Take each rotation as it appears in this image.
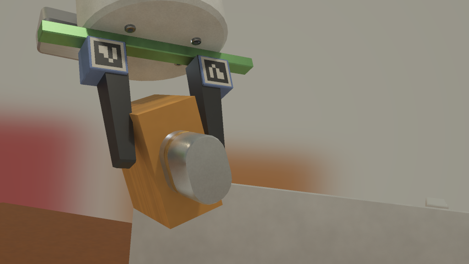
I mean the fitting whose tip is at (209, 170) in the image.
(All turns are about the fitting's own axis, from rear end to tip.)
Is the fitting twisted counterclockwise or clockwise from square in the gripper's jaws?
Counterclockwise
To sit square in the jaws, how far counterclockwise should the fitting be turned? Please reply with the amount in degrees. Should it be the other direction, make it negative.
-23
